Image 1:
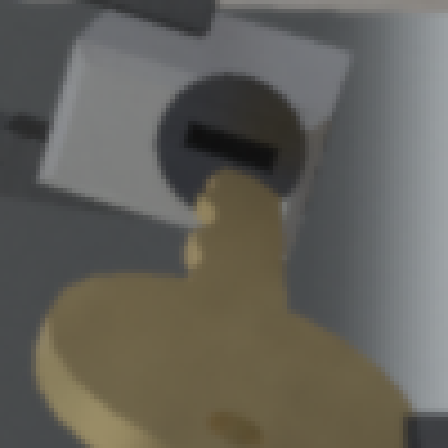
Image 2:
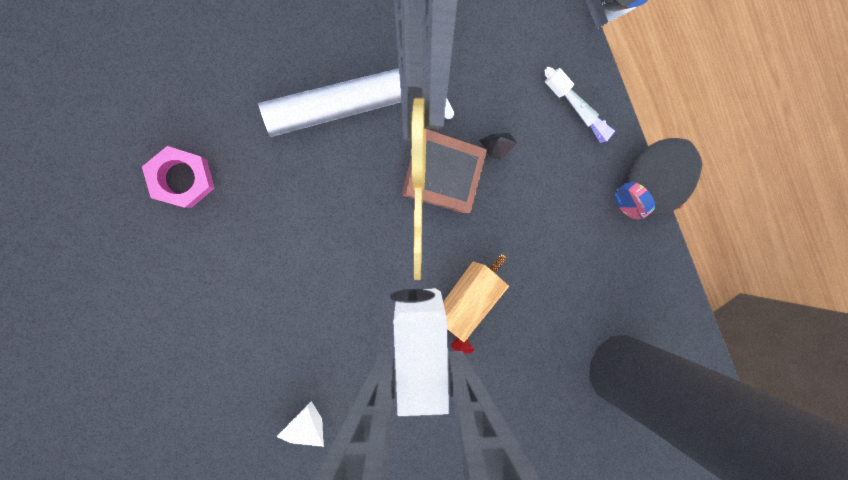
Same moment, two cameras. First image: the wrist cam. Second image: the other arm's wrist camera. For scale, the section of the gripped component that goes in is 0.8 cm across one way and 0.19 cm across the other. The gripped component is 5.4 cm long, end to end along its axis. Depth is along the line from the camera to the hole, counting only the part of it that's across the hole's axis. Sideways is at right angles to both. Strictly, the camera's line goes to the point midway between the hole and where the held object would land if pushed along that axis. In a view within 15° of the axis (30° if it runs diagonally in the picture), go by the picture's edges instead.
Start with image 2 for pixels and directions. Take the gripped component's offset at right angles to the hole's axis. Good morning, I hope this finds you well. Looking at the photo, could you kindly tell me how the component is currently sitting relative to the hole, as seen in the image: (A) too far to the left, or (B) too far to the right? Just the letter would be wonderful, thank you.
B
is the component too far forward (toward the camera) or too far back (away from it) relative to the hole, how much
too far back, 1.5 mm
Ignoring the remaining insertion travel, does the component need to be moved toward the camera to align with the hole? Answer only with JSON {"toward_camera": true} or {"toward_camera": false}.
{"toward_camera": true}
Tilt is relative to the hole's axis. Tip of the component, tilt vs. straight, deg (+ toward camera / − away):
8.0°
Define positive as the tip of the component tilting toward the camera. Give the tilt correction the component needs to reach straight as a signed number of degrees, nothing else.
-8.0
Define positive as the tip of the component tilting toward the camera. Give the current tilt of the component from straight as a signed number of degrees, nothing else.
8.0
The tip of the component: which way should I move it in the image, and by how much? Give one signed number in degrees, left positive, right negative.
-2.9°
